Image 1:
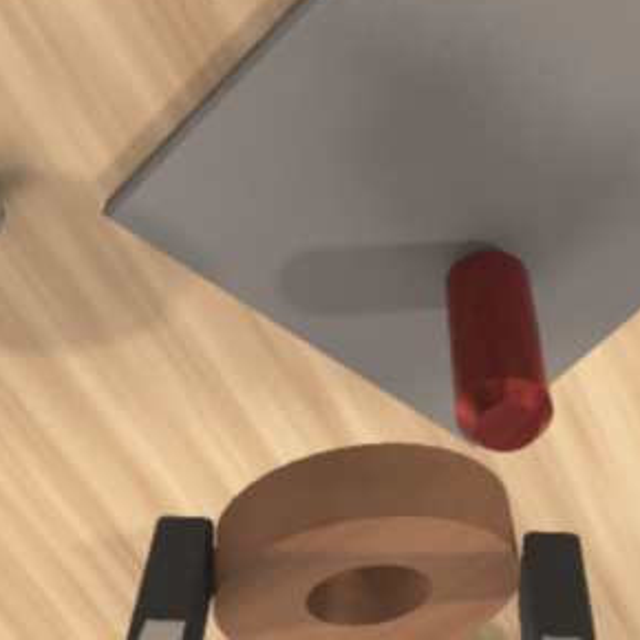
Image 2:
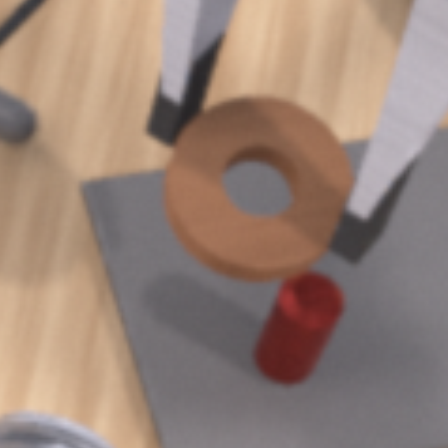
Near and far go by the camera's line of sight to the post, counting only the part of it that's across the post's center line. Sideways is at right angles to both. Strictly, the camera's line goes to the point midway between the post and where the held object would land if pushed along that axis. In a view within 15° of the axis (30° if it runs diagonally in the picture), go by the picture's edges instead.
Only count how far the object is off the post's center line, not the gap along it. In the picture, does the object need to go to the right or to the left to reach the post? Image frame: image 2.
It needs to go to the right.
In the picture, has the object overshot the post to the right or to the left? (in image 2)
It has overshot to the left.
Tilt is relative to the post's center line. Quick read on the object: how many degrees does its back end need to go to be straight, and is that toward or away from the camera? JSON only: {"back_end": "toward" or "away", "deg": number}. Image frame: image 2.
{"back_end": "away", "deg": 12}
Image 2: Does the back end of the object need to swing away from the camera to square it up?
Yes
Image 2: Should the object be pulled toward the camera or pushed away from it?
pulled
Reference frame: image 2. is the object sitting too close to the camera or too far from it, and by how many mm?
too far from the camera, 5.1 mm
